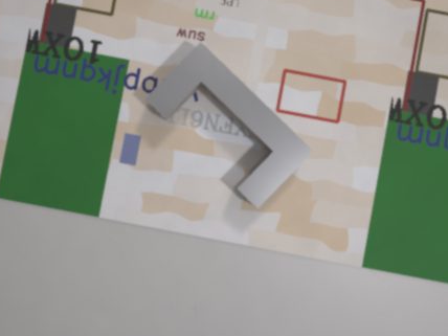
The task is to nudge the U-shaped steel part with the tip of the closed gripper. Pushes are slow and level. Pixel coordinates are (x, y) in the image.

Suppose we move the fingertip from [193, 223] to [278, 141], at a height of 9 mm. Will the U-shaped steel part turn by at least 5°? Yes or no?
Yes
